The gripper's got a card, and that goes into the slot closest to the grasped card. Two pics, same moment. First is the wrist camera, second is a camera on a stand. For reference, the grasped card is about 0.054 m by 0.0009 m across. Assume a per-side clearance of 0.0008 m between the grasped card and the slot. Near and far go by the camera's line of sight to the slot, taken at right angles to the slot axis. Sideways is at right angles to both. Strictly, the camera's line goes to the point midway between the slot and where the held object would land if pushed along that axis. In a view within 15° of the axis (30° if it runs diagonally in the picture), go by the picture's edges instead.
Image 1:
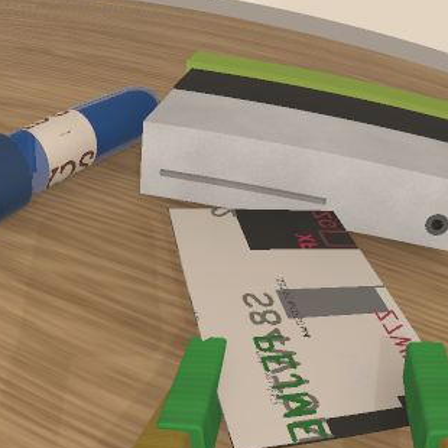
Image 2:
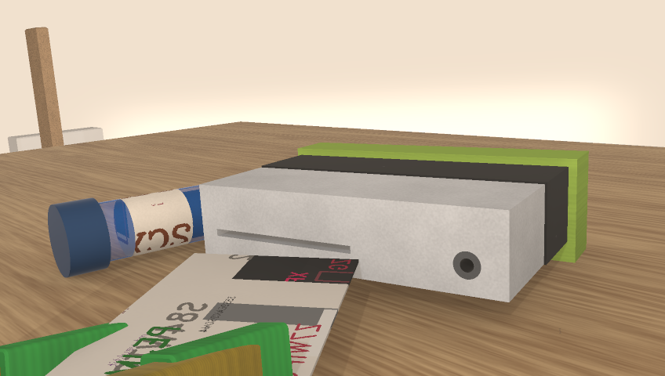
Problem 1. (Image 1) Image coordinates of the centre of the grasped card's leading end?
[254, 210]

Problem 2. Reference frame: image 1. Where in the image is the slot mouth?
[242, 186]

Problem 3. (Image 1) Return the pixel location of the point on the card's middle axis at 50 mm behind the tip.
[306, 317]

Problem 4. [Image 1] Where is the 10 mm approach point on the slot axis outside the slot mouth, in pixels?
[237, 200]

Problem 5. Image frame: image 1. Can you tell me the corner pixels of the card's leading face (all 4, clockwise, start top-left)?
[173, 208], [329, 210], [328, 212], [172, 210]

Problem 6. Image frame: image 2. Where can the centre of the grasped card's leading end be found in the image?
[275, 257]

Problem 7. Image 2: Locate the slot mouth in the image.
[279, 240]

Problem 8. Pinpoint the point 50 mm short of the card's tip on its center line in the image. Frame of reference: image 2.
[222, 321]

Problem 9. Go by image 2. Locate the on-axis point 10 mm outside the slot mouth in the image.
[260, 248]

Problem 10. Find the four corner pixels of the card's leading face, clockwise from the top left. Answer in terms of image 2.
[198, 253], [354, 259], [354, 261], [198, 255]

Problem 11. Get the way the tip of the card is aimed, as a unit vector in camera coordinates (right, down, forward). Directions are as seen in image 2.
[0.17, -0.21, 0.96]

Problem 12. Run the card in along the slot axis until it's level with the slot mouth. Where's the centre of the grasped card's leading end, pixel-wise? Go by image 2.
[293, 248]

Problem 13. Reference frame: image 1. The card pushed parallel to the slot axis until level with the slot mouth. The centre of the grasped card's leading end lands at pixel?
[258, 195]

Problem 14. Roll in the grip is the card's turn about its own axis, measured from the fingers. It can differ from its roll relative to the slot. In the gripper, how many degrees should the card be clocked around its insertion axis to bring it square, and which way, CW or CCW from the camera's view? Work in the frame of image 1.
13.1° CCW

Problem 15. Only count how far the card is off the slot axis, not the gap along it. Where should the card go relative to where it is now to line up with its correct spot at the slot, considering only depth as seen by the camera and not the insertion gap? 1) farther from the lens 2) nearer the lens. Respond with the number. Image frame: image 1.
2

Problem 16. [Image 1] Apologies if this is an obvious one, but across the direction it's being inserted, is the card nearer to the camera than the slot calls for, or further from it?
further

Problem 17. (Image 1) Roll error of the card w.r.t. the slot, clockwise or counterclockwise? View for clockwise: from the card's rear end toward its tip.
Clockwise

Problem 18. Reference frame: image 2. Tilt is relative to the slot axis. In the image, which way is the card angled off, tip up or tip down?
Tip up

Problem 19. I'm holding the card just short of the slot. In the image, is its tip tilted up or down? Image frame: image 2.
Up

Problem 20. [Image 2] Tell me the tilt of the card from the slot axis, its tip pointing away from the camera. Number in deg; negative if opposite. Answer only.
20.2

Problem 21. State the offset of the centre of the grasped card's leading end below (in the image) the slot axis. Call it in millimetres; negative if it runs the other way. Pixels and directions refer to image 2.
4.4

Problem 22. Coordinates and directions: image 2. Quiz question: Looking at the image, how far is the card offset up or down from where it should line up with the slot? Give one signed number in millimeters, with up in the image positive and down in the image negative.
-4.4 mm
